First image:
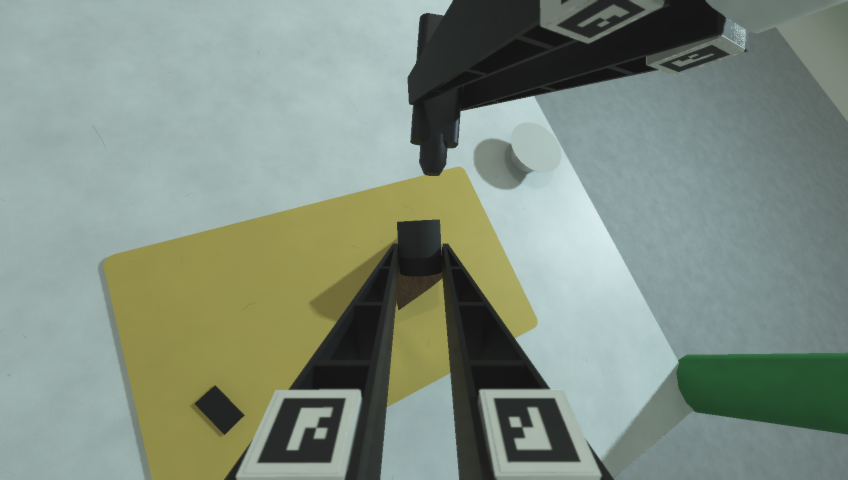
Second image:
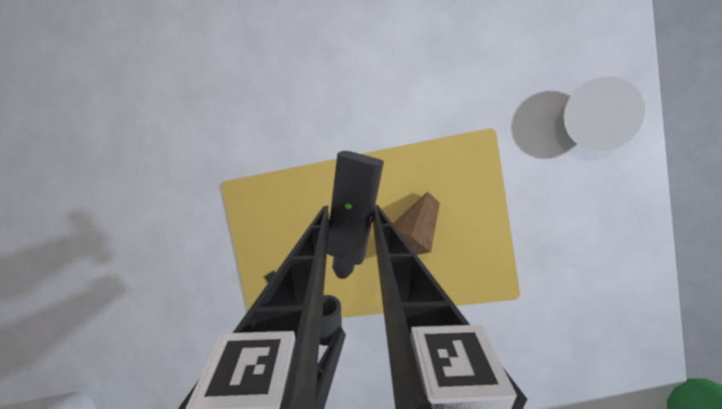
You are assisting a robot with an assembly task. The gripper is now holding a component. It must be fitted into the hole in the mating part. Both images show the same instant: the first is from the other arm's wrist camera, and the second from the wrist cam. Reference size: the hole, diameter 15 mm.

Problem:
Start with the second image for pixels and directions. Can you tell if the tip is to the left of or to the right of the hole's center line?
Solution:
Right
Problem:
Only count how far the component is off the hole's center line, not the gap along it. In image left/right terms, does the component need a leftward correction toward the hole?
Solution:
Yes
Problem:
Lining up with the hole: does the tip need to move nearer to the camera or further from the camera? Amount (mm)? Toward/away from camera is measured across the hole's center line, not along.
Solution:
3 mm nearer
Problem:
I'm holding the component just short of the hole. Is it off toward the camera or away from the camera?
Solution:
It's off away from the camera.
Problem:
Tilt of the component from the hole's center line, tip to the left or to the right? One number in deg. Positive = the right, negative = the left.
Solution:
-9
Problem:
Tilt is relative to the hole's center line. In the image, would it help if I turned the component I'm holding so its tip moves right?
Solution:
Yes
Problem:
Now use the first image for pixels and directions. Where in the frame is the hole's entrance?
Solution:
[418, 220]
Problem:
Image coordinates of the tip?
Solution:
[431, 174]
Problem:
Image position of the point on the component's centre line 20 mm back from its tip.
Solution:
[434, 132]
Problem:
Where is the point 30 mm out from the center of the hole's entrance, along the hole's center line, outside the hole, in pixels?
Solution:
[414, 153]
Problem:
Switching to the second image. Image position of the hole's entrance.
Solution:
[325, 306]
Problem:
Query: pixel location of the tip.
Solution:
[342, 274]
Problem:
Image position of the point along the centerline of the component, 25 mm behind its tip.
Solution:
[347, 239]
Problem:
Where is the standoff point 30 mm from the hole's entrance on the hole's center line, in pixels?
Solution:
[322, 268]
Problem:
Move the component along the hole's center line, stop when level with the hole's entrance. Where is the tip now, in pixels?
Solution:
[343, 301]
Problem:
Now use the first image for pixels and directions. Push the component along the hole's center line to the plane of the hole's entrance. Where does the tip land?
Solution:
[434, 219]
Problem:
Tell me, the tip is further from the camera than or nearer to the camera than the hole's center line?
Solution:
Further
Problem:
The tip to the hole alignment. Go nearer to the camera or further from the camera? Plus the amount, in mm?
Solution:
9 mm nearer
